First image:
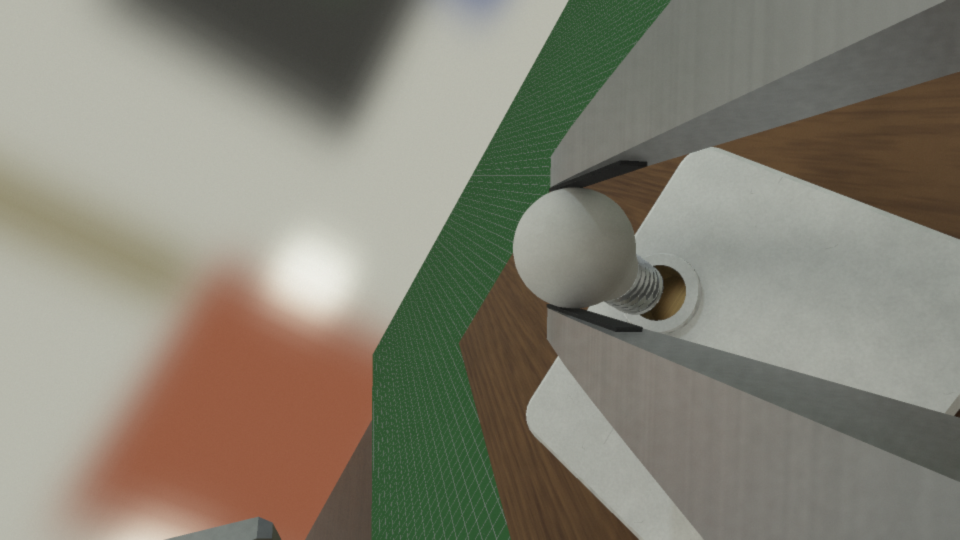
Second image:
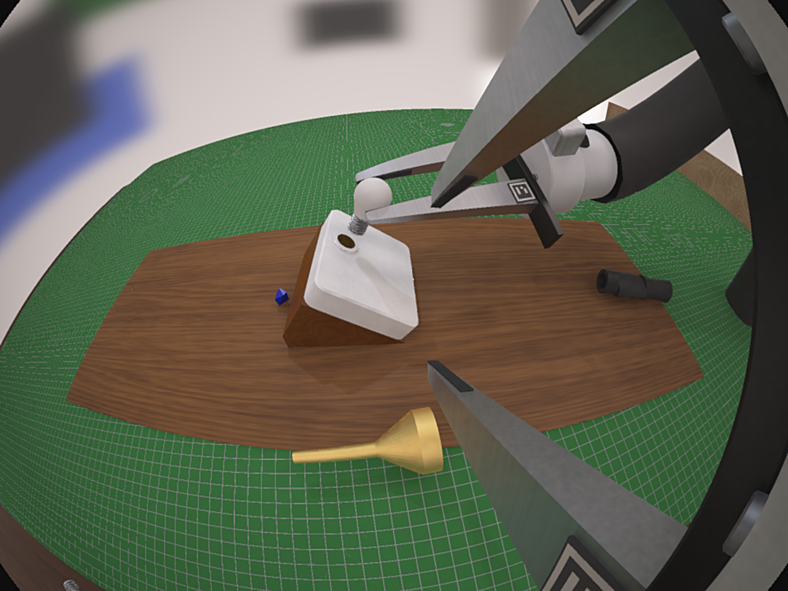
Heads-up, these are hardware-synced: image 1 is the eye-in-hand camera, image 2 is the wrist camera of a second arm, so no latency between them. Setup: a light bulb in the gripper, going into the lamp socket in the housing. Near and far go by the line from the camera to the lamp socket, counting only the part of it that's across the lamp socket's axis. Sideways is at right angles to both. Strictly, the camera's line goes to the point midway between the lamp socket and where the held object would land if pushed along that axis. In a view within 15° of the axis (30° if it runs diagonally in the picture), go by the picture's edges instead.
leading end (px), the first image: (638, 289)
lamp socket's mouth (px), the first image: (657, 292)
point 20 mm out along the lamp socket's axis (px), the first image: (626, 276)
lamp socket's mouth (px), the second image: (346, 241)
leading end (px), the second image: (355, 230)
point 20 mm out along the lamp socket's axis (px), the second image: (359, 221)
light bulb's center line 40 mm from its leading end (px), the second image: (379, 184)
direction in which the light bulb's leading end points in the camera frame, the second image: [-0.45, 0.66, 0.60]
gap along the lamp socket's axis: 13 mm
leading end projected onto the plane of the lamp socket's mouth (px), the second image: (347, 242)
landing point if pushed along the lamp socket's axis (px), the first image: (656, 299)
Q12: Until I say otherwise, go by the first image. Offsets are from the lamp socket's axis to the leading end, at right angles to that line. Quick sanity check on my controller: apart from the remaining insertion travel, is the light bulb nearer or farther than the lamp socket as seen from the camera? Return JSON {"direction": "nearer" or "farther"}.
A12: {"direction": "nearer"}
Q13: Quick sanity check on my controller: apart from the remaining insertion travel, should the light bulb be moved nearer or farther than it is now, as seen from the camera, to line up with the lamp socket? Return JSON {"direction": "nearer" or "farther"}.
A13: {"direction": "farther"}
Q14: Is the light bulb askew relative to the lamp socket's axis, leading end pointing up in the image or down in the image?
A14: down
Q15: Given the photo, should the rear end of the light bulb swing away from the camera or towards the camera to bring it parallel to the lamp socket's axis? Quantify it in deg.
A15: towards, 7 degrees
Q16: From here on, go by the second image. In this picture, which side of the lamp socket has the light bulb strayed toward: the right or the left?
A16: It has strayed toward the right.
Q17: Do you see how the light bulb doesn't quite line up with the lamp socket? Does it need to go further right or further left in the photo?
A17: It needs to go further left.
